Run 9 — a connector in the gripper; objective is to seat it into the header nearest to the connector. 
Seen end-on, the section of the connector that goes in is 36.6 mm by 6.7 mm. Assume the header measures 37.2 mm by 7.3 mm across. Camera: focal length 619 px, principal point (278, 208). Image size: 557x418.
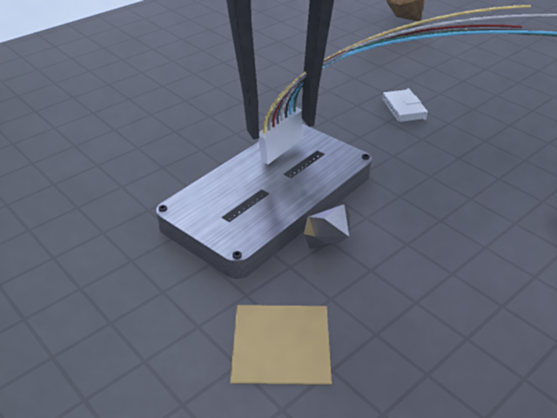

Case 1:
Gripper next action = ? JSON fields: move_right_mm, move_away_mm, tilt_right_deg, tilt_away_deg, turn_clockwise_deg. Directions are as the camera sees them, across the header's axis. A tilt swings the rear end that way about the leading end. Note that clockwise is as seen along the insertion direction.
{"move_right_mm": 15.2, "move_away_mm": -11.8, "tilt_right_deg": 5, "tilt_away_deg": 5, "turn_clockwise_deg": -2}

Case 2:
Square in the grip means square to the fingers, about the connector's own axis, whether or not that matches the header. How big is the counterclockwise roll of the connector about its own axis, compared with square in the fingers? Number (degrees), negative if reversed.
+25

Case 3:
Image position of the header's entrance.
(304, 164)

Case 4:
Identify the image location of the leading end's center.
(282, 149)

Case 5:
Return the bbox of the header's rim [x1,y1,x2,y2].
[282, 150, 325, 178]

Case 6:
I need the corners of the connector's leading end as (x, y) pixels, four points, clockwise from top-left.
(260, 160), (296, 134), (303, 137), (268, 164)

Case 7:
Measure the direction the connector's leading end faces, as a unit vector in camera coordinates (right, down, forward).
[0.08, 0.72, 0.69]

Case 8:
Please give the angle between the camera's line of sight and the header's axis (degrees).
54 deg

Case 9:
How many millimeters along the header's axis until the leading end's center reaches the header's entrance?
3.8 mm

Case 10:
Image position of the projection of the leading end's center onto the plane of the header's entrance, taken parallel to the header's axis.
(282, 153)
